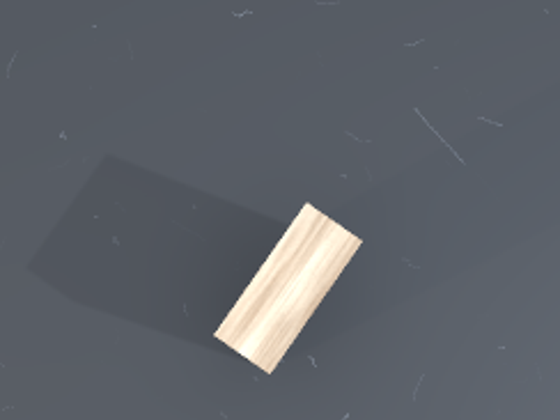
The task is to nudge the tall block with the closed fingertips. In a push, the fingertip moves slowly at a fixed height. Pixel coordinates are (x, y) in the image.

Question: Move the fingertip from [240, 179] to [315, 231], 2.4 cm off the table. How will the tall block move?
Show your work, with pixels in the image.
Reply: In the image, it goes mostly right.
The center of mass is at [286, 294].
The push's line passes above the center of mass.
Pushing right, above the center of mass, turns it clockwise.
Answer: It slides, and turns clockwise by about 15° (seen from above).
